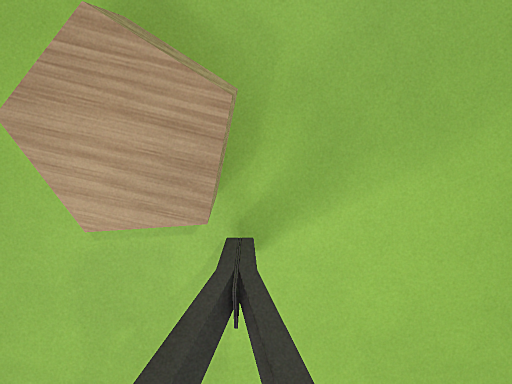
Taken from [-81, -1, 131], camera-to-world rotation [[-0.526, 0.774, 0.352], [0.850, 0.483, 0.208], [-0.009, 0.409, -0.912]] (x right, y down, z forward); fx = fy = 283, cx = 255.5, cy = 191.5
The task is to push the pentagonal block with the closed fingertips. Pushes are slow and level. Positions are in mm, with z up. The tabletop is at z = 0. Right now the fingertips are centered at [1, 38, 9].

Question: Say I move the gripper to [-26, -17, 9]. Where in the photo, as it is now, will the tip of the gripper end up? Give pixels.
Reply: [164, 159]

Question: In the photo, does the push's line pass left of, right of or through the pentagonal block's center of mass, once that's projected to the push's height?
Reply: Through it

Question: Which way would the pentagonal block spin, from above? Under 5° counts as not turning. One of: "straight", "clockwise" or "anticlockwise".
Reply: straight

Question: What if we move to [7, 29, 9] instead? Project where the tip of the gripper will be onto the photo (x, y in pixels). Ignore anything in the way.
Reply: [219, 254]

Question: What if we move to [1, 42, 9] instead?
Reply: [247, 257]

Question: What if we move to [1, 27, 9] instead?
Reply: [222, 244]
